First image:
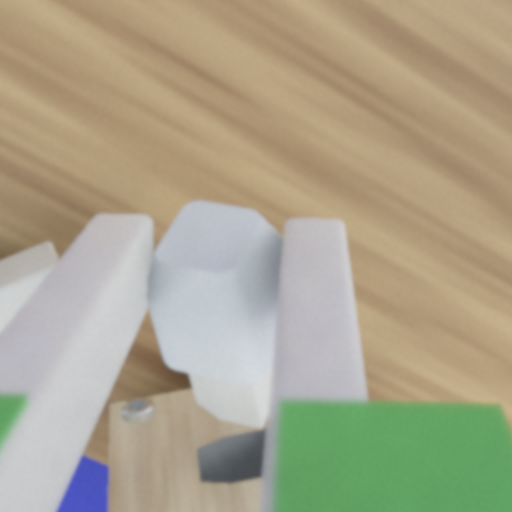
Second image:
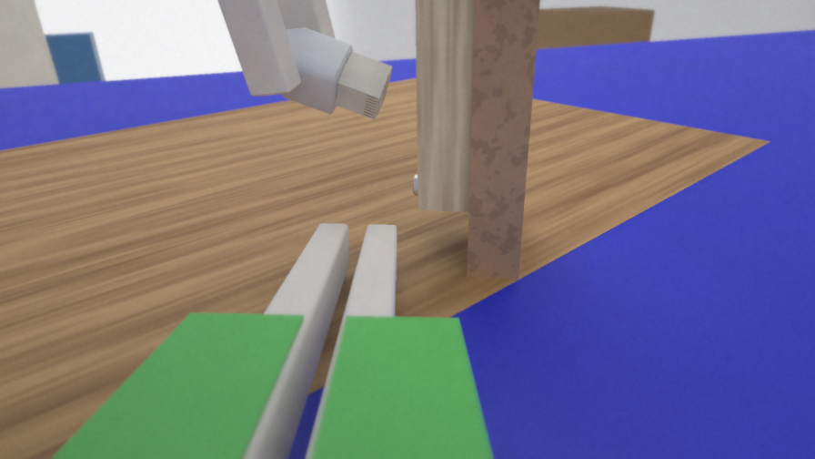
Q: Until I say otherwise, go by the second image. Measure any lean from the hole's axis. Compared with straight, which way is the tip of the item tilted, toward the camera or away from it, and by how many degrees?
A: Away from the camera, 7°

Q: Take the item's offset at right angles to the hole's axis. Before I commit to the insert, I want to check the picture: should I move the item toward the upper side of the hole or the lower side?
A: Move it toward the lower side in the picture.

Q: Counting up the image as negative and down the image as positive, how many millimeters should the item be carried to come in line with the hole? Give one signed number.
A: +2.2 mm

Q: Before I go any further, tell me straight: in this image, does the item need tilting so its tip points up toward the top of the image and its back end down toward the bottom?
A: Yes

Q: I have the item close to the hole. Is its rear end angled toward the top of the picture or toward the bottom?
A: Top

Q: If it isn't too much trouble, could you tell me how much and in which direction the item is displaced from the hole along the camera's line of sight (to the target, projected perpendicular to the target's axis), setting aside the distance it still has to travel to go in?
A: 2.8 mm away from the camera
